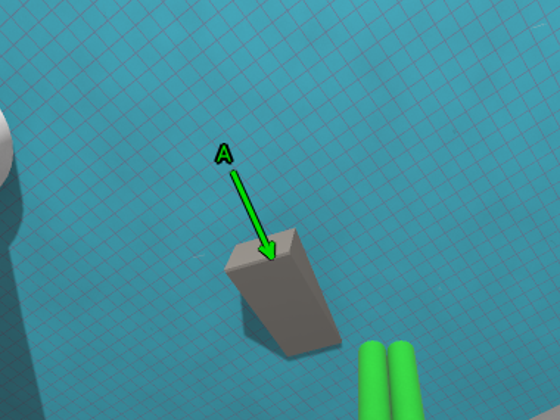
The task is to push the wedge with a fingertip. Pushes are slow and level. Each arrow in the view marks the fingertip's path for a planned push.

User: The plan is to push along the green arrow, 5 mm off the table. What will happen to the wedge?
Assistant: It slides along with almost no turn.
